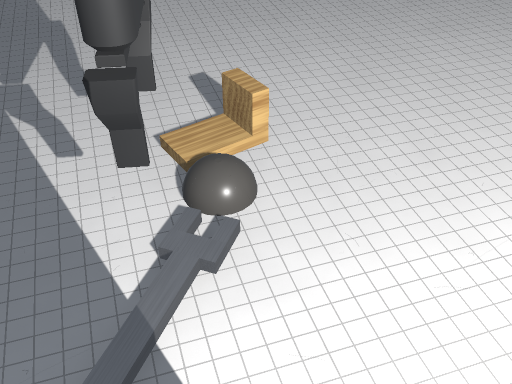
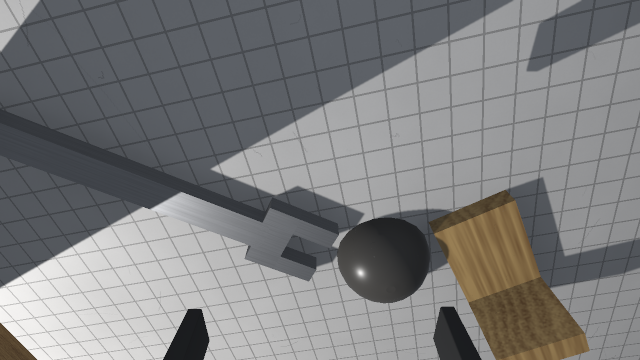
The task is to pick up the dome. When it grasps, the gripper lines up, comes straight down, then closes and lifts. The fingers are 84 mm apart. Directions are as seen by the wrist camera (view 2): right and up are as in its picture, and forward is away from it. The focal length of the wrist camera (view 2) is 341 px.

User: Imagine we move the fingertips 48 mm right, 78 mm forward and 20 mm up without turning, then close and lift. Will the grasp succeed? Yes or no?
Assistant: No

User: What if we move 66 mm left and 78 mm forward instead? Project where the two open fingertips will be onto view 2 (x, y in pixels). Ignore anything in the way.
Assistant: (138, 269) and (280, 268)

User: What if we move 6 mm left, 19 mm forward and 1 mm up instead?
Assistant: (207, 303) and (407, 301)

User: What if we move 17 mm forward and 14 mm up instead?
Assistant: (220, 273) and (422, 271)

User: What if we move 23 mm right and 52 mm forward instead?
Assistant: (283, 281) and (446, 280)

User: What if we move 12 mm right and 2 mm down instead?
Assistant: (238, 330) and (469, 328)

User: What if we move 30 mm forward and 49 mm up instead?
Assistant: (228, 189) and (413, 188)

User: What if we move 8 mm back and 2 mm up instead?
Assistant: (198, 330) and (444, 328)
